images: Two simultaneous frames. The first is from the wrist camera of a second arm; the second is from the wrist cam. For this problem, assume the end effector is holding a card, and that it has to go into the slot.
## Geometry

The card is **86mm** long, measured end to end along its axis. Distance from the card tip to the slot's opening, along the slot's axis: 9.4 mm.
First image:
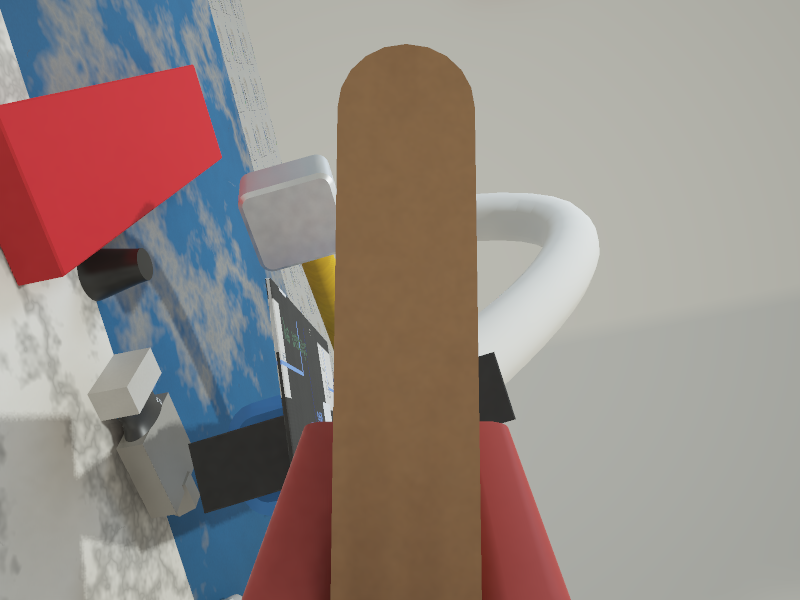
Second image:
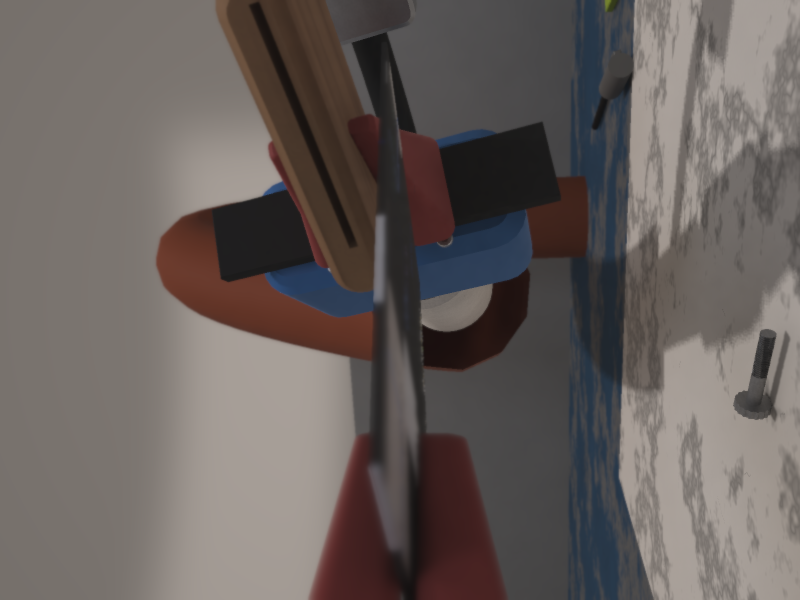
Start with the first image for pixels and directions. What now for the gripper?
Swing the card's back end 3 deg toward the top of the picture, pivoting on its tip. Twist it 10 deg counterclockwise, as seen from its back end. Move the card 17.2 mm right and 8.7 mm toward the top of the picture. Then guide it straight in.
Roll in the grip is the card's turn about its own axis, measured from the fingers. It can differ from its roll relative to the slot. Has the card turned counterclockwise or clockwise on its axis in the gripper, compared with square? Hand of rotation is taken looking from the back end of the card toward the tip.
counterclockwise
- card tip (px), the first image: (289, 439)
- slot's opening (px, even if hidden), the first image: (395, 383)
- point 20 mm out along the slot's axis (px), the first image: (397, 385)
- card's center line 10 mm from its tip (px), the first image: (298, 439)
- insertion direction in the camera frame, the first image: [0.00, -0.14, -0.99]
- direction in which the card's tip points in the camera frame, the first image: [0.00, -0.19, -0.98]
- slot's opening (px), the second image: (309, 139)
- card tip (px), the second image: (403, 177)
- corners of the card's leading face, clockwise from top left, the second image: (382, 49), (387, 49), (419, 277), (415, 277)
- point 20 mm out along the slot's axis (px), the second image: (298, 189)
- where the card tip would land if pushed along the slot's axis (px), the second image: (403, 155)
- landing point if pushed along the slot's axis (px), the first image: (278, 443)
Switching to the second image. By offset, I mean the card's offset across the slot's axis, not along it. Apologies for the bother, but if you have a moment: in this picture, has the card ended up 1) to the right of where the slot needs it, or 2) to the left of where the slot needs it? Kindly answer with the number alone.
1
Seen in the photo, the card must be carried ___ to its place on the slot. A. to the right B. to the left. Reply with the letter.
B
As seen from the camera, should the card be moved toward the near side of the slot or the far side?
near
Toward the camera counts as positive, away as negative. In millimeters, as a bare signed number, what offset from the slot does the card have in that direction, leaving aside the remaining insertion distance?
-0.7
